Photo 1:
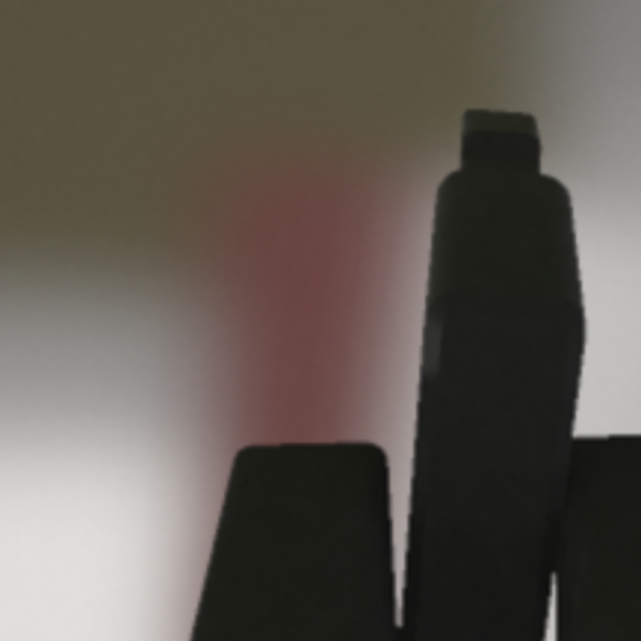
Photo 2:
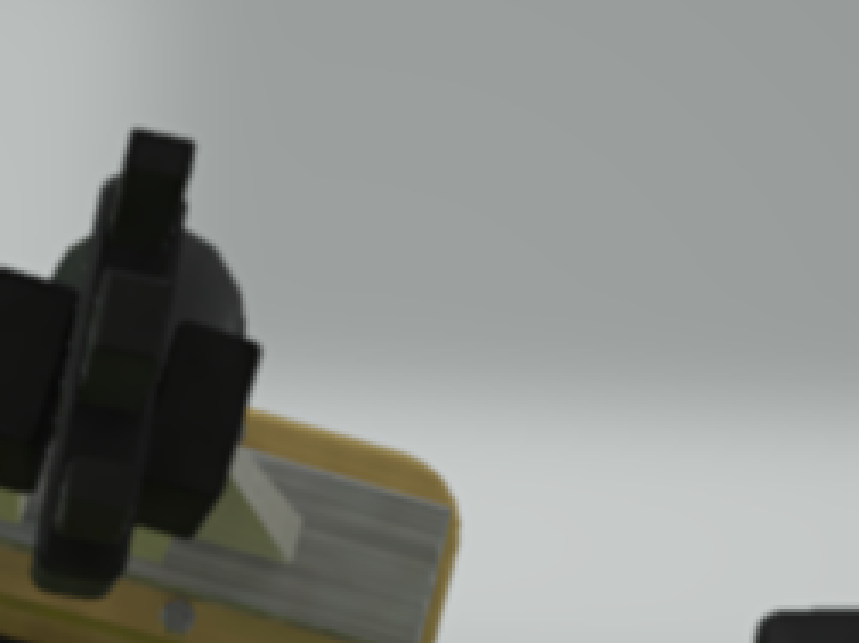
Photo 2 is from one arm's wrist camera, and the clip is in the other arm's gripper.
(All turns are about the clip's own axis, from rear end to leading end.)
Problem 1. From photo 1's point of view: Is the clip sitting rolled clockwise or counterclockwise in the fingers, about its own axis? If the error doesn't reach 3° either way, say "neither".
Clockwise
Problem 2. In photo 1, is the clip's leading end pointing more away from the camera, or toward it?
Away
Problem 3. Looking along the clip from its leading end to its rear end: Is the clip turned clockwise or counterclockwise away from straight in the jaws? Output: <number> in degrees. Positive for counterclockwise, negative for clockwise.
+6.2
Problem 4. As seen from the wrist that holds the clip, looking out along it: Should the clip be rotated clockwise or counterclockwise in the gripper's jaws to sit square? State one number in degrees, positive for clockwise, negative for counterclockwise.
-6.2
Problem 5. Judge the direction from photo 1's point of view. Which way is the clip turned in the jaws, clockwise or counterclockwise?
Clockwise
